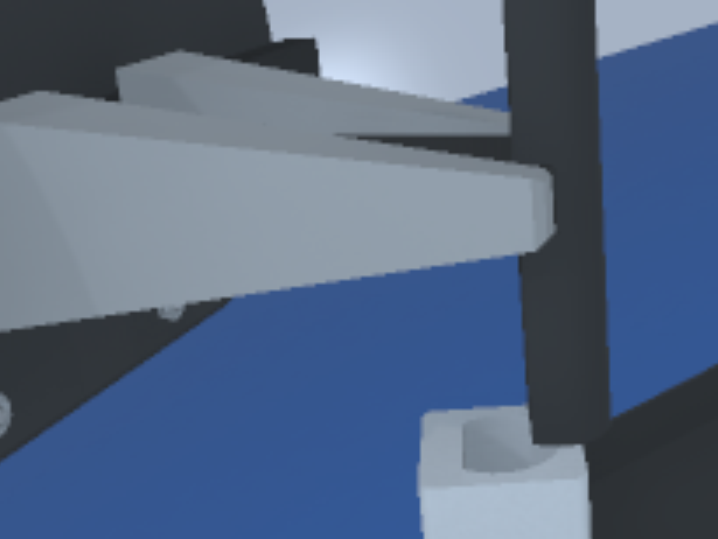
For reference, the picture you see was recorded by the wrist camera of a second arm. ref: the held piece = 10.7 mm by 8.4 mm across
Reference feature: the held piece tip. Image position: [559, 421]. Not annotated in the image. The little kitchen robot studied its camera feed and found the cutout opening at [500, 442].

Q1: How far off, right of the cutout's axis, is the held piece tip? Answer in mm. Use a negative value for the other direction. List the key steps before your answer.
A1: Tip at [559, 421], cutout at [500, 442]
Gap along the axis ≈ 0.1 mm
Pushed straight in, it lands at [559, 423]
Its miss has a component of 60.2 px right
Scale that way ≈ 9.82 px/mm
Offset = 60.2 / 9.82 = 6.1 mm
So: 6.1

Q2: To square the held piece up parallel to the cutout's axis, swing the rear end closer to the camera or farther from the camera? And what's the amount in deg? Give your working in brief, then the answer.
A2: If it were straight, the held piece would be seen about 63° from end-on
It's seen about 63° from end-on
Its rear end leans 63 - 63 = 0°
So: 0 degrees

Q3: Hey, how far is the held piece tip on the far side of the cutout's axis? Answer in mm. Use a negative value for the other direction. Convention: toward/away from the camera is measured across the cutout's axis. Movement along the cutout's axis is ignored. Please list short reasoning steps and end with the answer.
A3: Tip at [559, 421], cutout at [500, 442]
Gap along the axis ≈ 0.1 mm
Pushed straight in, it lands at [559, 423]
Its miss has a component of 16.4 px farther from the camera
Scale that way ≈ 4.62 px/mm
Offset = 16.4 / 4.62 = 3.5 mm
So: 3.5
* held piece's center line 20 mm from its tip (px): [549, 237]
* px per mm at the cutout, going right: 9.9
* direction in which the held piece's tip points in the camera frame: [0.07, 0.95, 0.30]
